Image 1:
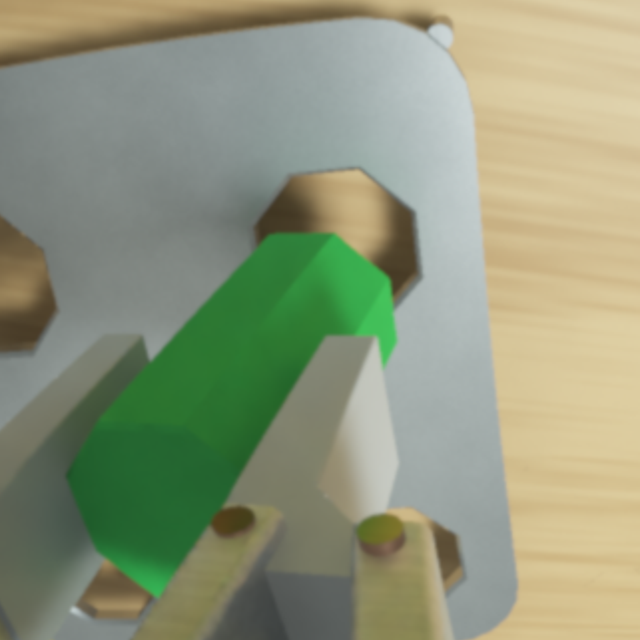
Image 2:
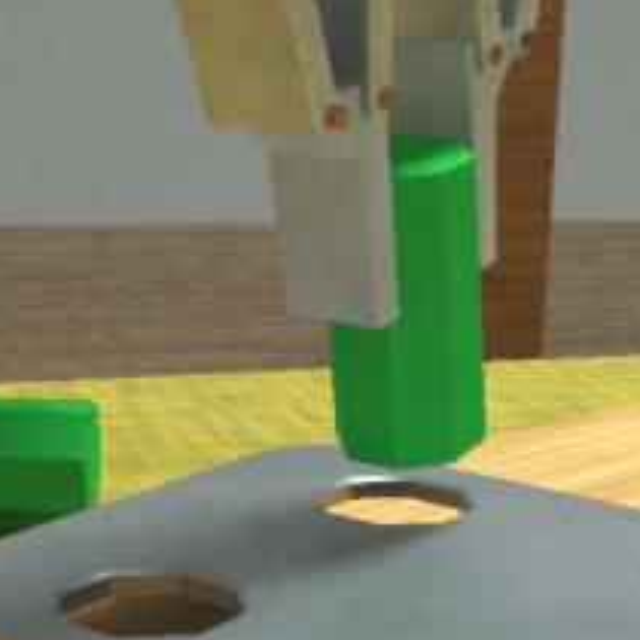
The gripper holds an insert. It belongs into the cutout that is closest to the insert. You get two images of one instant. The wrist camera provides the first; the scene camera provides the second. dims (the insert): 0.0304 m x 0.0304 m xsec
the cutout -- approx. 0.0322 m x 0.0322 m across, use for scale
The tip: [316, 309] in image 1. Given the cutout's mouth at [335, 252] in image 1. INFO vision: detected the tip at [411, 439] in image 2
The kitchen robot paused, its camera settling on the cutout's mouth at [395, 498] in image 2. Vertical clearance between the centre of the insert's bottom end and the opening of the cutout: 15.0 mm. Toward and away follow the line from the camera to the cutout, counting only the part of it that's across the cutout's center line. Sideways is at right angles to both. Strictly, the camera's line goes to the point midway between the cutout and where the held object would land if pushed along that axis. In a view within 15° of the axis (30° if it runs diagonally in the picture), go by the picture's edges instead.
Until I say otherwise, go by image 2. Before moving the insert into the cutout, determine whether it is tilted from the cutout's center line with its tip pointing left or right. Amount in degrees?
5.6 degrees right
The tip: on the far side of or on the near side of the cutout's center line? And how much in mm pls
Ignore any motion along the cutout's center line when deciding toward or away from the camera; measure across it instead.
4.7 mm to the near side
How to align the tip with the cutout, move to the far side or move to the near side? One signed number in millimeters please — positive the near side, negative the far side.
-4.7
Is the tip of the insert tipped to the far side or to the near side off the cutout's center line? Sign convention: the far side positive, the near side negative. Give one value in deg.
9.1
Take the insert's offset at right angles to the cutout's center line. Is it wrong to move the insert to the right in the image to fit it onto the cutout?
Yes
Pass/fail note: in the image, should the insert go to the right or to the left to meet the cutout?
To the left
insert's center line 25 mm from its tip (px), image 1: [268, 377]
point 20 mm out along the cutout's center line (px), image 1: [321, 294]
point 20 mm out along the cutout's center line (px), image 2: [399, 411]
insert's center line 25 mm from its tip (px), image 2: [404, 331]
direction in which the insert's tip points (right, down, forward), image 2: [0.04, 0.91, 0.41]
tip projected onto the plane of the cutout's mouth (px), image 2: [408, 505]
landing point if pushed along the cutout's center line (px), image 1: [326, 276]
